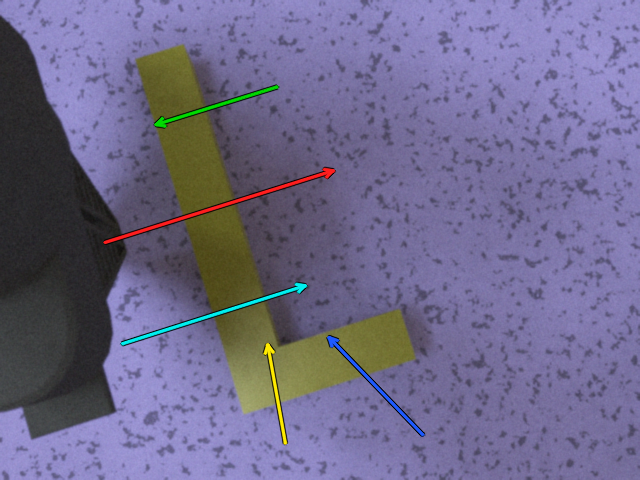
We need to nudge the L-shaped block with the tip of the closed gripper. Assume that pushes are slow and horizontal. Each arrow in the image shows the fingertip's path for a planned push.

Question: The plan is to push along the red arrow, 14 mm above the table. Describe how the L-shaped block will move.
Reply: It slides, and turns clockwise by about 45° (seen from above).
